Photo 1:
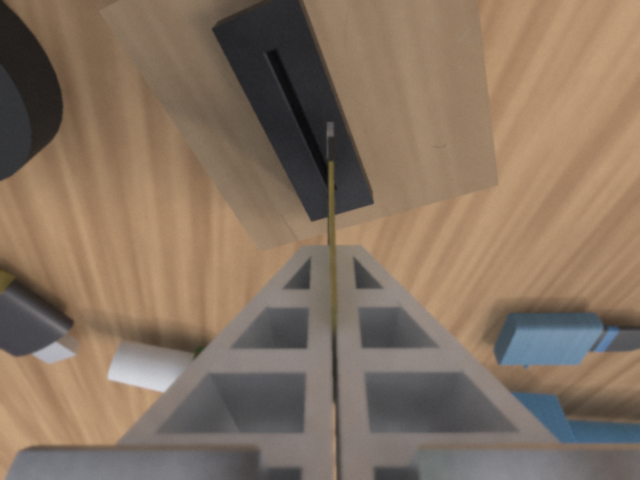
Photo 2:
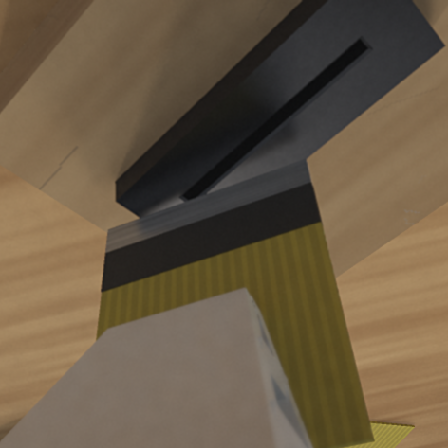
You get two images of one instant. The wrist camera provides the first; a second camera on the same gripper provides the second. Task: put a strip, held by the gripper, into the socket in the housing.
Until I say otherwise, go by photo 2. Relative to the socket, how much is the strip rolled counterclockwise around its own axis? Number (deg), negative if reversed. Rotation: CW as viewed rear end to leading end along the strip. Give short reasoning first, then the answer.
Across its leading end, its midline runs from (110, 231) to (306, 162)
Matched to the socket, that would run from (133, 252) to (287, 134)
So it's rolled about 20° clockwise
Final answer: -20

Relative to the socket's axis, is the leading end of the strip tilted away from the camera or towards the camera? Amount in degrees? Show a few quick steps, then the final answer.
If it were straight, the strip would be seen about 38° from end-on
It's seen about 40° from end-on
Its rear end leans 40 - 38 = 2° away from the camera, so its leading end points towards the camera
Final answer: towards, 2 deg

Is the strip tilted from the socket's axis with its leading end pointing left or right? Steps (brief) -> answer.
Leading end at (203, 198)
10 mm back along its center line: (205, 260)
If it were straight, that would be at (213, 256)
The difference has a component of 9.3 px left
At about 9.59 px/mm, that's 9.3 / 9.59 = 1.0 mm
Its rear end leans asin(1.0 / 10) = 6° that way, so its leading end points right
Final answer: right

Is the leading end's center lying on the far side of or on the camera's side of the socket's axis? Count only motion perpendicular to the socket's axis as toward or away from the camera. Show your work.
Photo 2: leading end at (203, 198), socket at (268, 129)
Photo 1: leading end at (330, 185), socket at (304, 129)
Let g be the gap along the axis, d the offset away from photo 2's camera, and s the offset to the right in photo 2
s ≈ -9.0 mm
In photo 2 it looks 4.5 mm out along the axis: 0.55 g + 0.83 d + 0.1 s = 4.5
In photo 1 it looks 5.5 mm across the axis (right is positive): 1.0 d + 0.01 s = 5.5
Solving: g = 1.4 mm, d = 5.6 mm
Final answer: far side

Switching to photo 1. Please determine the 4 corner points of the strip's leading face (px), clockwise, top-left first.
(327, 122), (333, 122), (332, 233), (327, 233)

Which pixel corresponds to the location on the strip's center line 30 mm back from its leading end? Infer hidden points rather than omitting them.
(332, 341)

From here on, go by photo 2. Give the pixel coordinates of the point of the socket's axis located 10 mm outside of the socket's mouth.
(287, 182)

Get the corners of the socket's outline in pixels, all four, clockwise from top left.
(182, 197), (361, 39), (369, 49), (191, 204)

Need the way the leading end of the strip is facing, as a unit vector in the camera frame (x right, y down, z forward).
[0.00, -0.73, 0.68]

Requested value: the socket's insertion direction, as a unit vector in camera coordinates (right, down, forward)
[-0.08, -0.69, 0.72]

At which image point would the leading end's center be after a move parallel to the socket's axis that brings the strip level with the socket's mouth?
(201, 191)

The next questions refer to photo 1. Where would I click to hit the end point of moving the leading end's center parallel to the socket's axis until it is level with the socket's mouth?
(330, 180)

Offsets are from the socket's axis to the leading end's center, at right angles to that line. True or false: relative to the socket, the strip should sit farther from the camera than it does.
False

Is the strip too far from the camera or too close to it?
Too far from the camera, by 9.5 mm.
